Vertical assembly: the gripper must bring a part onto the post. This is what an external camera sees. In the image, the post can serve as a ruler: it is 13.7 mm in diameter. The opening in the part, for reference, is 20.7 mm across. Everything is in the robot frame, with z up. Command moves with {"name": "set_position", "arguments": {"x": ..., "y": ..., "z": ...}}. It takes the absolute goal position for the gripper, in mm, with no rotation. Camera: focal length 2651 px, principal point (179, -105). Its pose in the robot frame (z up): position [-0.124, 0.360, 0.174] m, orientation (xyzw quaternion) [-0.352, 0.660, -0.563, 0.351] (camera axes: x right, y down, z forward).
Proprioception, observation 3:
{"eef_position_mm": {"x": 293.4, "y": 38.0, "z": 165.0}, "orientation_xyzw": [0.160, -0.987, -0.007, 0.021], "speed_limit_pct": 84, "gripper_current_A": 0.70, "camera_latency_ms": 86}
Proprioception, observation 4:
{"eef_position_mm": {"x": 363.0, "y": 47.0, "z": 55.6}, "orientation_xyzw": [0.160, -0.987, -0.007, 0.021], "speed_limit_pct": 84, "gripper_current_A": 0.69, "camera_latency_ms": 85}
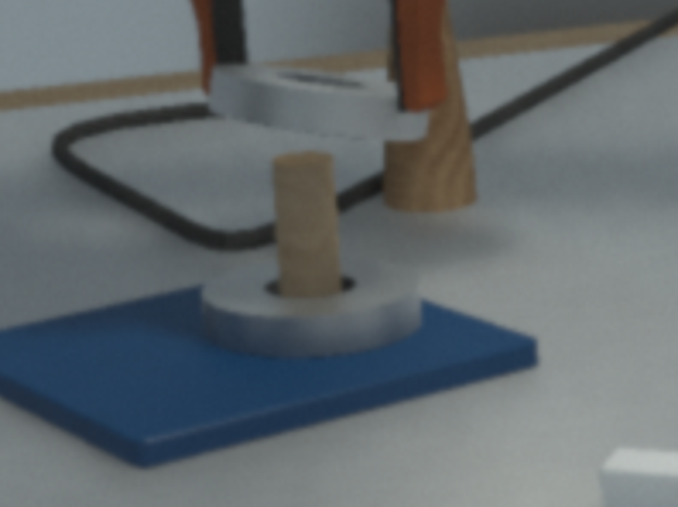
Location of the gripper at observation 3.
{"x": 293.4, "y": 38.0, "z": 165.0}

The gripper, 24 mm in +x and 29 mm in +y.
{"name": "set_position", "arguments": {"x": 387.0, "y": 76.0, "z": 55.6}}
